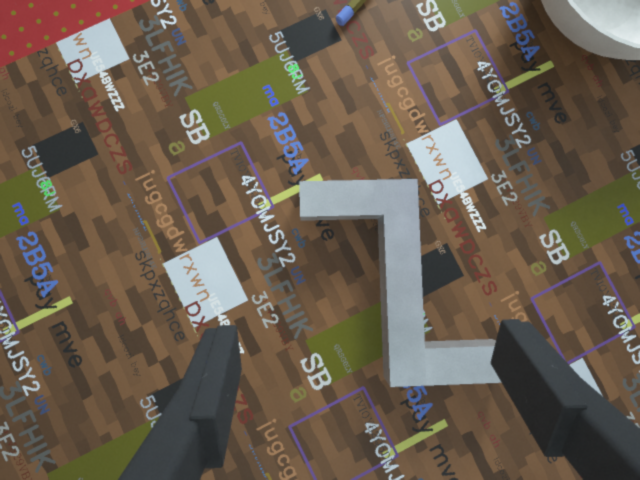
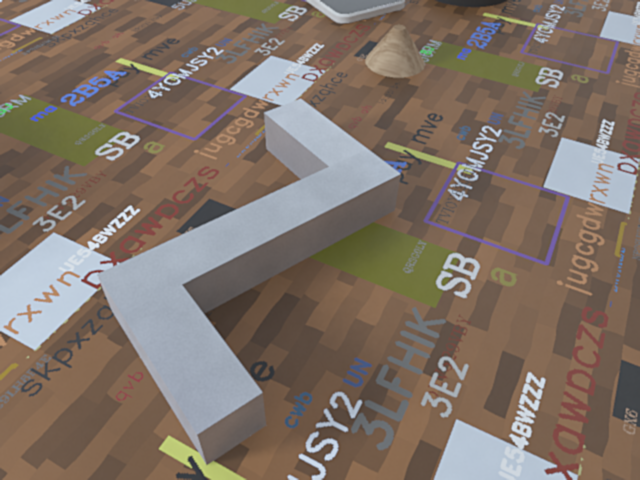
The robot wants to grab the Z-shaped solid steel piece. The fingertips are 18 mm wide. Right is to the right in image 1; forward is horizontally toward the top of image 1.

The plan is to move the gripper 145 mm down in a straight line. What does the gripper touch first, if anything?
The Z-shaped solid steel piece
